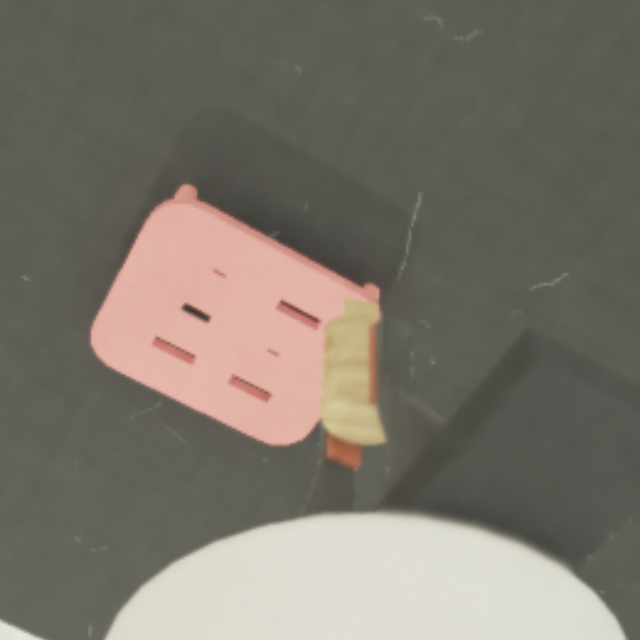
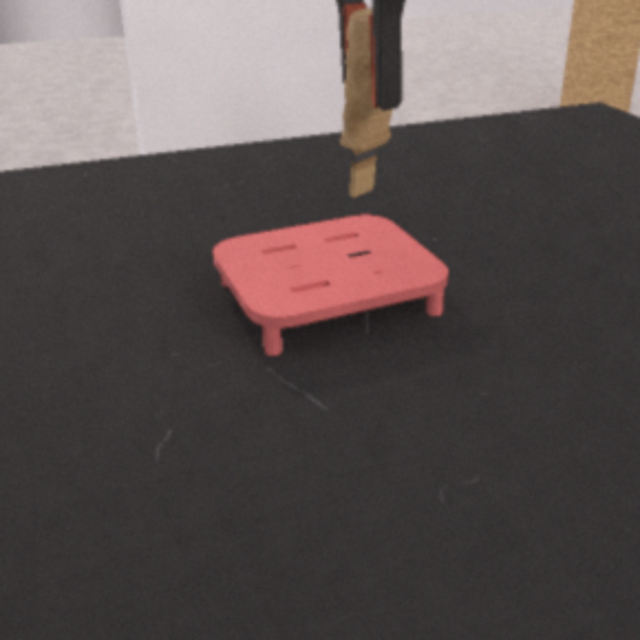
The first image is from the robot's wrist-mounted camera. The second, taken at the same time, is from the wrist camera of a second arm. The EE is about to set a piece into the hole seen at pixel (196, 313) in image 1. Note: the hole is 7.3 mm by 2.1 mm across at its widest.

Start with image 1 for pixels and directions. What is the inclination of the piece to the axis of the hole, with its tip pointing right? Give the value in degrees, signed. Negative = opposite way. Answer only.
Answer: -1.9
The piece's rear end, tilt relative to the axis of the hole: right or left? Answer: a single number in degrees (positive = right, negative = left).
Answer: 1.9
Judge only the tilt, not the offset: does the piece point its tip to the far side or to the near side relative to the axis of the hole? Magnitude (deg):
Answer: 8.0° to the far side
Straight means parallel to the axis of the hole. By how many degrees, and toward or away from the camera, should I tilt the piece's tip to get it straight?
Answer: 8.0 degrees, toward the camera.
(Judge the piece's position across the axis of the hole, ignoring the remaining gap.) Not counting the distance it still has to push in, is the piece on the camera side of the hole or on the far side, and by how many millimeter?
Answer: On the camera side, 44 mm.
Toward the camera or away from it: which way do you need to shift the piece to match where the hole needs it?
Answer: Away
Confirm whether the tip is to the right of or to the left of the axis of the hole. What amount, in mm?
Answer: 35 mm right
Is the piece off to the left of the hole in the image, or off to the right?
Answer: It's off to the right.
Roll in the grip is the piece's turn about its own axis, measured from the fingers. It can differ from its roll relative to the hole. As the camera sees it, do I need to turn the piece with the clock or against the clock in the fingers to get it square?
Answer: with
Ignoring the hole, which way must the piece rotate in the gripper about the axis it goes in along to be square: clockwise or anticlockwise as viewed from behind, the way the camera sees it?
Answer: clockwise
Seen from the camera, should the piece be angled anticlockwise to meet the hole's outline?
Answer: No
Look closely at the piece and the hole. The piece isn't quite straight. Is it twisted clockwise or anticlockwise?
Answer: anticlockwise
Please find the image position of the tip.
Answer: [359, 303]
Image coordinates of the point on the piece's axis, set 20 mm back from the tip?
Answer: [361, 351]
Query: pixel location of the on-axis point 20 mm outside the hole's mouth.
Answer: [177, 356]
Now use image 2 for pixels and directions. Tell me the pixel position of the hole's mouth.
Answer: [359, 253]
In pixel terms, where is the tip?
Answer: [361, 192]
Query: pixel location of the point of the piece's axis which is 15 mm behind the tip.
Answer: [366, 135]
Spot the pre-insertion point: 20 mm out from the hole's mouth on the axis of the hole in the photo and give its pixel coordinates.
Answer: [359, 198]
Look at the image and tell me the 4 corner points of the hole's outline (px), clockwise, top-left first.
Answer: [347, 254], [367, 250], [370, 253], [350, 257]
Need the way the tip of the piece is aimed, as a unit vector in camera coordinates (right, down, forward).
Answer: [-0.07, 0.82, 0.57]
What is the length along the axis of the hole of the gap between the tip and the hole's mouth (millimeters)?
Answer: 44
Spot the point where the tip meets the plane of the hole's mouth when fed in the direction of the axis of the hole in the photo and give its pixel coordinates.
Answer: [359, 346]
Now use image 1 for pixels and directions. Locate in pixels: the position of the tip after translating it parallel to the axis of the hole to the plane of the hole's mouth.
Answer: [371, 208]
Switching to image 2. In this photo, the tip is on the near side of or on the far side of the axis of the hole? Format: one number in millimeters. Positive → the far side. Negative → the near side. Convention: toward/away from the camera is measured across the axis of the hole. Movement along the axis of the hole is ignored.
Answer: -56
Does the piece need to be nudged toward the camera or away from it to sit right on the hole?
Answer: Away from it
